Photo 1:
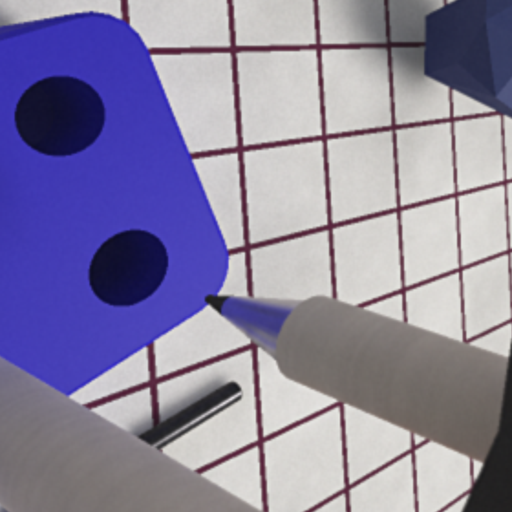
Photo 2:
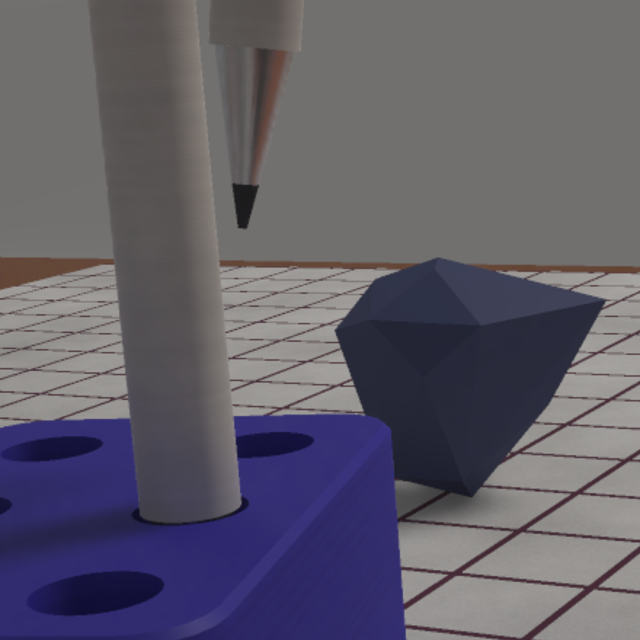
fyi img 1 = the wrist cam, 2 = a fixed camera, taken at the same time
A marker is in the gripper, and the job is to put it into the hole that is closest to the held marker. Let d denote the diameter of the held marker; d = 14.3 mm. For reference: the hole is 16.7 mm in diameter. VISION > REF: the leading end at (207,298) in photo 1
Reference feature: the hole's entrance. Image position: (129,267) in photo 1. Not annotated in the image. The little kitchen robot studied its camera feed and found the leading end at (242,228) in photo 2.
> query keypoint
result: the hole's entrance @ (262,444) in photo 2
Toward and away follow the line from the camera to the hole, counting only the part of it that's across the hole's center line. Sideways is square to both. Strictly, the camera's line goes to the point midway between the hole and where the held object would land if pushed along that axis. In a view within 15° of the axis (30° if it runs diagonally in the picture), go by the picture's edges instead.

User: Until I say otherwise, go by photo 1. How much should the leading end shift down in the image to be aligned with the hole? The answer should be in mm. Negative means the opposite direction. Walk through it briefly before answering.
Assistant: Leading end at (207,298), hole at (129,267)
Gap along the axis ≈ 35.6 mm
Pushed straight in, it lands at (123,272)
Its miss has a component of 6.5 px down in the image
Scale that way ≈ 4.96 px/mm
Offset = 6.5 / 4.96 = 1.3 mm
So: -1.3

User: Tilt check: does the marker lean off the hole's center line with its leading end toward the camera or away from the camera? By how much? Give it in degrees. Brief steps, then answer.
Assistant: Leading end at (207,298)
50 mm back along its center line: (407,374)
If it were straight, that would be at (381,351)
The difference has a component of 34.4 px away from the camera
At about 4.71 px/mm, that's 34.4 / 4.71 = 7.3 mm
Its tail end leans asin(7.3 / 50) = 8° that way, so its leading end points toward the camera
So: Toward, 8°

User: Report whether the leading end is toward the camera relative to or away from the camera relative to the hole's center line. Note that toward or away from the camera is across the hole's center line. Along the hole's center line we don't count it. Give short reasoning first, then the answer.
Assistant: Photo 1: leading end at (207,298), hole at (129,267)
Photo 2: leading end at (242,228), hole at (262,444)
Let g be the gap along the axis, d the offset away from photo 1's camera, and s the offset downward in photo 1
s ≈ 1.3 mm
In photo 1 it looks 14.7 mm out along the axis: 0.43 g + 0.9 d - 0.01 s = 14.7
In photo 2 it looks 34.2 mm out along the axis: 0.97 g + 0.1 d - 0.21 s = 34.2
Solving: g = 35.6 mm, d = -0.7 mm
So: Toward

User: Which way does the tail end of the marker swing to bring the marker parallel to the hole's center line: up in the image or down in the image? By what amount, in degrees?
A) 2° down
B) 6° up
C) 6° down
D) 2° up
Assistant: D

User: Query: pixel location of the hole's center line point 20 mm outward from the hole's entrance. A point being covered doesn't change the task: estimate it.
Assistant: (174,280)

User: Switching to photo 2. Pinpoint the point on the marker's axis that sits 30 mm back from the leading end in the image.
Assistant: (255,35)

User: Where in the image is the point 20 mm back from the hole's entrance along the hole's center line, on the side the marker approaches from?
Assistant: (252,323)

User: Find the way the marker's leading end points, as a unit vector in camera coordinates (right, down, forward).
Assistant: [-0.09, 0.98, 0.15]

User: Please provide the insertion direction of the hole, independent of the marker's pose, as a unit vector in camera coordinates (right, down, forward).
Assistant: [0.06, 0.98, 0.20]

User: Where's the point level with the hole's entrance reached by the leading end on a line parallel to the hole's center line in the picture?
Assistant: (261,447)
